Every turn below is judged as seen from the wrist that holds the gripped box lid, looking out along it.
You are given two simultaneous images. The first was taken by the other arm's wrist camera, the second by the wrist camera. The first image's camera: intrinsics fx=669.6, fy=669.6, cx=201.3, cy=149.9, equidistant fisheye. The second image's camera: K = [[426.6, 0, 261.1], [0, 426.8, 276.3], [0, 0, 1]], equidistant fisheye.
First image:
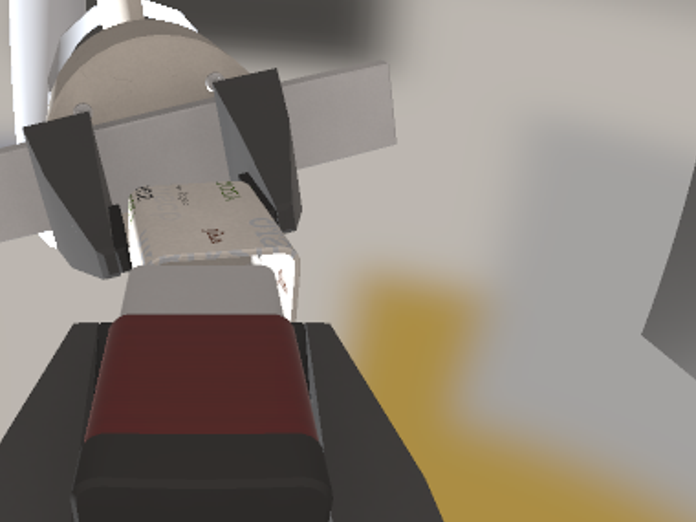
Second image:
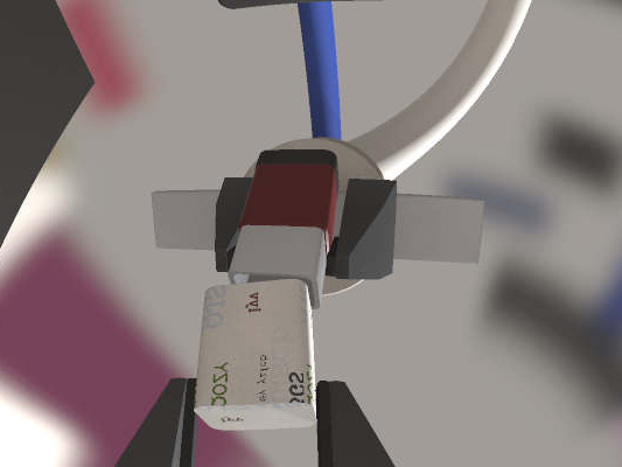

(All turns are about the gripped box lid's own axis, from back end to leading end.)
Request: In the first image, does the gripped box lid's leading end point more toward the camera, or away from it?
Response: toward
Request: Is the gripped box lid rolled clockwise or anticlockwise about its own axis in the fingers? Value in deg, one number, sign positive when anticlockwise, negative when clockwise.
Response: +11
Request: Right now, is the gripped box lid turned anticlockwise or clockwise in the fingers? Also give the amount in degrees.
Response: 11° anticlockwise
